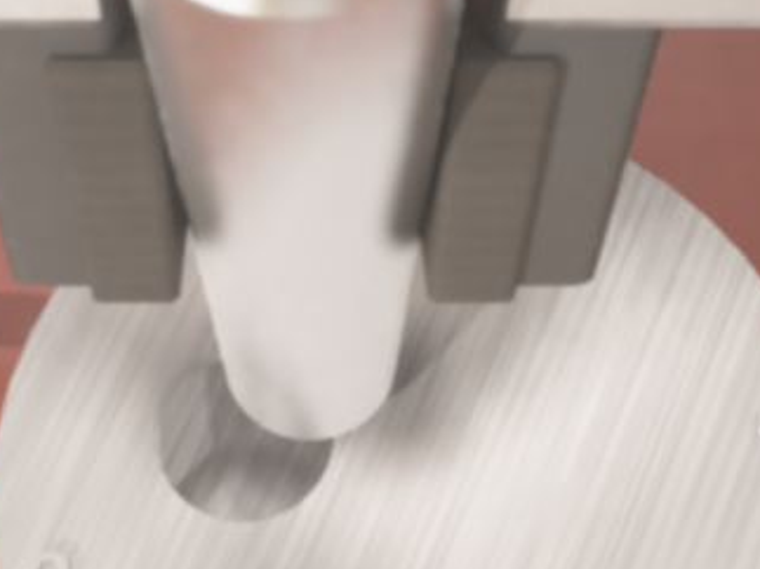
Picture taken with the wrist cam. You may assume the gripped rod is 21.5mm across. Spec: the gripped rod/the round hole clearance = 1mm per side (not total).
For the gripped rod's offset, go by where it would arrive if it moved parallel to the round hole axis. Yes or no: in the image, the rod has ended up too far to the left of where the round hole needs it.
No
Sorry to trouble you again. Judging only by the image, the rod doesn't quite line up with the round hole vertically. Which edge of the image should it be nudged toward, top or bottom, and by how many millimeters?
Bottom, 8.5 mm
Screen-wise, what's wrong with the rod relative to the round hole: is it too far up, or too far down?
It's too far up on the screen.
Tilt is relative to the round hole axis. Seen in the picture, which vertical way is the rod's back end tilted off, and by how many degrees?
Up, 6°
